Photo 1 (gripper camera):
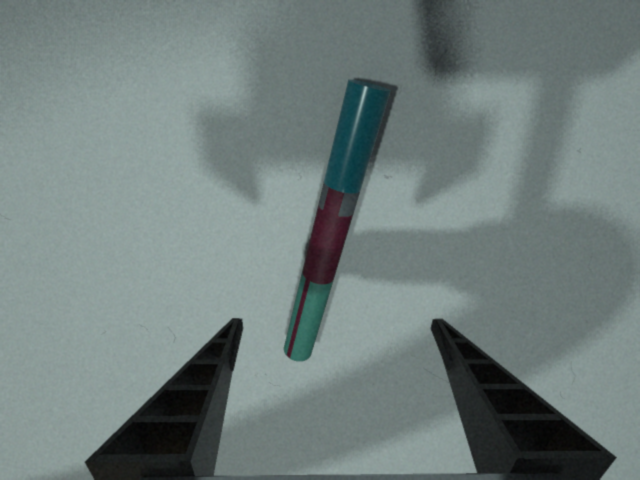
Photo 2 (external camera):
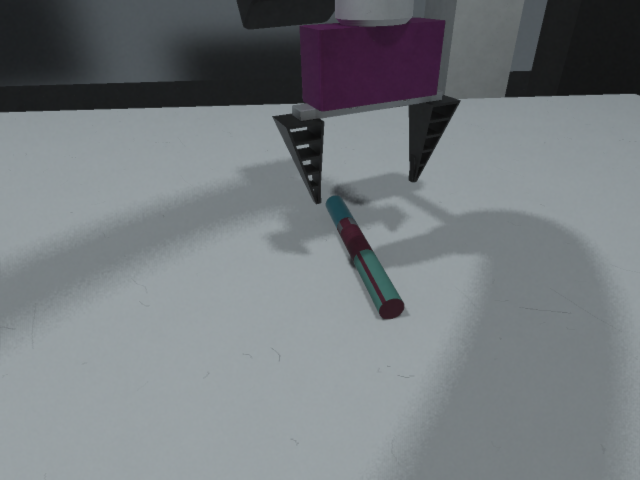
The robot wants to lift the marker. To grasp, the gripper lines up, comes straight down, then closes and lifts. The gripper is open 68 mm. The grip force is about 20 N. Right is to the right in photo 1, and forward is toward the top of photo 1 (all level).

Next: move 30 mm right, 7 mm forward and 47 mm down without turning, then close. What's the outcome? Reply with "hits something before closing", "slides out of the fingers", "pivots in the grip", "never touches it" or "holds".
hits something before closing

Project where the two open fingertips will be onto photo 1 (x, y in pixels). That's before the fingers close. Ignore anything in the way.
(323, 239) and (469, 240)

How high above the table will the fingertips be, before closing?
7 mm
